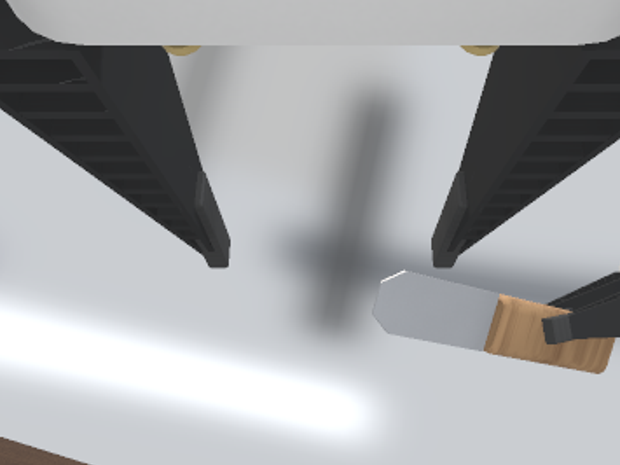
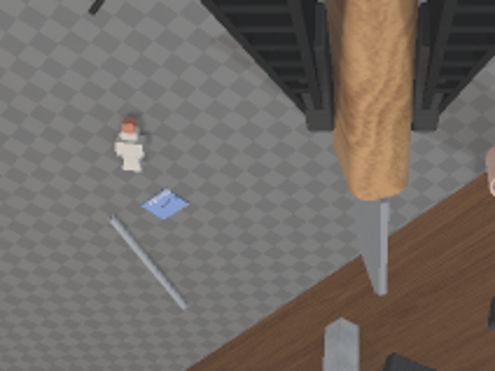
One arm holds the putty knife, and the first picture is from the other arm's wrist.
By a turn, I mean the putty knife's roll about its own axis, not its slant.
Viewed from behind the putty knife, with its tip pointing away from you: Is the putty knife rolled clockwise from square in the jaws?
no
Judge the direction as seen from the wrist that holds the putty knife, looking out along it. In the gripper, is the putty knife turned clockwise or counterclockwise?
counterclockwise
